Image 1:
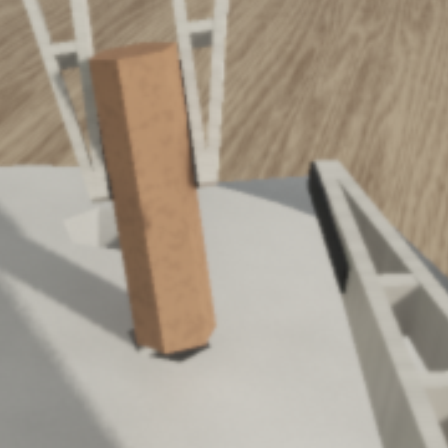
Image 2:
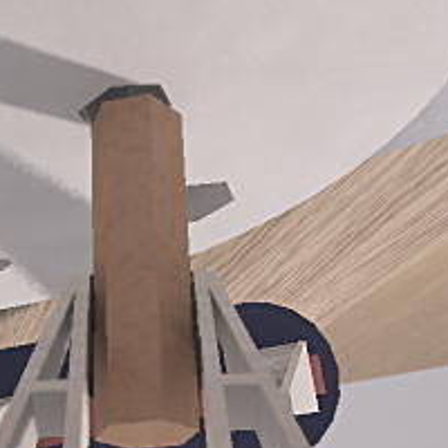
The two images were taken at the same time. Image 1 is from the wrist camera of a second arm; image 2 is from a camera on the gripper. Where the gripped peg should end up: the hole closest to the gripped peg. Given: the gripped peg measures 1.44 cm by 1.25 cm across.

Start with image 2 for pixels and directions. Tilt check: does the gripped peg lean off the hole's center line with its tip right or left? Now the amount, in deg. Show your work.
Tip at (136, 121)
50 mm back along its center line: (146, 434)
If it were straight, that would be at (214, 435)
The difference has a component of 64.6 px left
At about 7.26 px/mm, that's 64.6 / 7.26 = 8.9 mm
Its tail end leans asin(8.9 / 50) = 10° that way, so its tip points right
So: right, 10°

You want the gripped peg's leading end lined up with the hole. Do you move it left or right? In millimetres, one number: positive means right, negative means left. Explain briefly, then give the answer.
Tip at (136, 121), hole at (125, 108)
Gap along the axis ≈ 1.8 mm
Pushed straight in, it lands at (133, 111)
Its miss has a component of 7.3 px right
Scale that way ≈ 6.5 px/mm
Offset = 7.3 / 6.5 = 1.1 mm
So: -1.1

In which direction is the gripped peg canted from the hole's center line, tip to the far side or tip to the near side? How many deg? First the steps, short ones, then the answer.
If it were straight, the gripped peg would be seen about 63° from end-on
It's seen about 55° from end-on
Its tail end leans 63 - 55 = 8° to the near side, so its tip points to the far side
So: far side, 8°

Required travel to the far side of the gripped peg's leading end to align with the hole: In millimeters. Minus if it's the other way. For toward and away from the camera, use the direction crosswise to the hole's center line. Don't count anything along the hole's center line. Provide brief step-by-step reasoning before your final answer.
Image 2: tip at (136, 121), hole at (125, 108)
Image 1: tip at (176, 334), hole at (168, 339)
Let g be the gap along the axis, d the offset away from image 2's camera, and s the offset to the right in image 2
s ≈ 1.1 mm
In image 2 it looks 2.3 mm out along the axis: 0.88 g + 0.47 d = 2.3
In image 1 it looks 0.8 mm out along the axis: 0.85 g - 0.52 d + 0.08 s = 0.8
Solving: g = 1.8 mm, d = 1.5 mm
So: -1.5
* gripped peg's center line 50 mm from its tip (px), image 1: (132, 51)
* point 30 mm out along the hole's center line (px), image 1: (178, 183)
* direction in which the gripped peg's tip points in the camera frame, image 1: [0.16, 0.93, 0.32]
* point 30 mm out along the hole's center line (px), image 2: (170, 290)
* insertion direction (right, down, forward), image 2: [-0.23, -0.94, 0.25]
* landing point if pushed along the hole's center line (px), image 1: (176, 343)

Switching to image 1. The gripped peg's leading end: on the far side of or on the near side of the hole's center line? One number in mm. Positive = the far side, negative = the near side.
-1.3

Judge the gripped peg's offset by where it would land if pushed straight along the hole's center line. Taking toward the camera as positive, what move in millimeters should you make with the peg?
-1.3 mm
